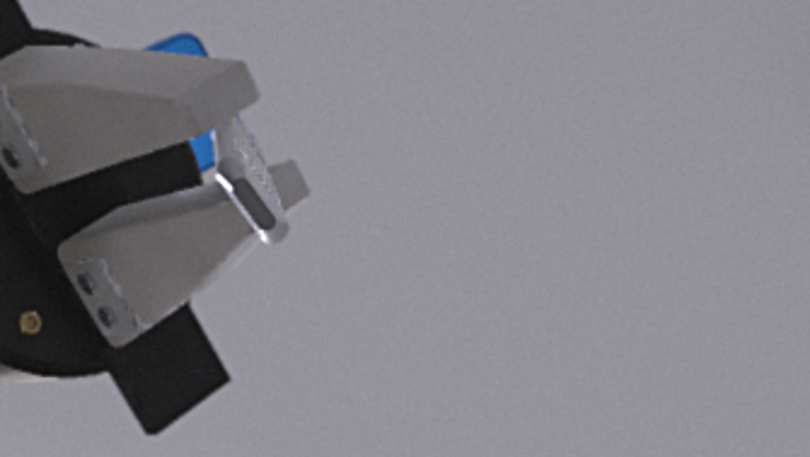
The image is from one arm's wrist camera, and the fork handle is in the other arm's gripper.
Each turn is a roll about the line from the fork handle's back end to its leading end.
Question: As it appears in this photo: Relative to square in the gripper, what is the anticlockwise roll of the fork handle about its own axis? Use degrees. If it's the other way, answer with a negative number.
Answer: 9
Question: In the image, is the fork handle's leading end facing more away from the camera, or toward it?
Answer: Toward
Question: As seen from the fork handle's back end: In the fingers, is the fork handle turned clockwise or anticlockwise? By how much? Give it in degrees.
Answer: 9 degrees clockwise
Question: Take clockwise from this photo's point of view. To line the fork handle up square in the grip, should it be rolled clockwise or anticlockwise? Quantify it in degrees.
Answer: 9 degrees clockwise
